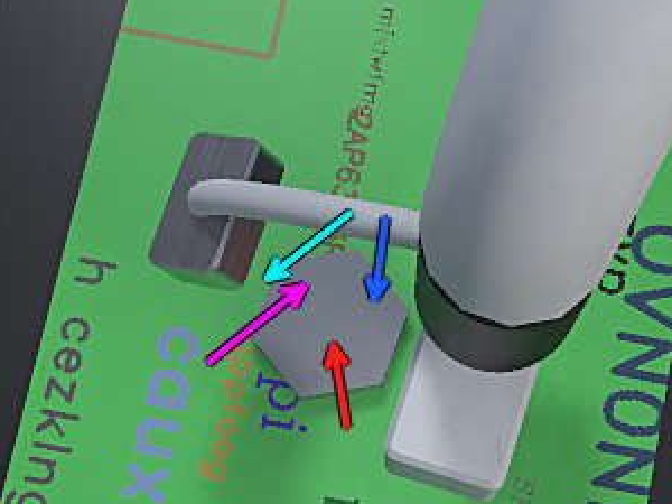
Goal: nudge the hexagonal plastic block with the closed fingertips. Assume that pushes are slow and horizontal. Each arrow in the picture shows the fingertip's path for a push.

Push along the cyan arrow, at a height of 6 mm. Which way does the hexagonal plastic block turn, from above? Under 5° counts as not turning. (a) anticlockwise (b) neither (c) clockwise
a
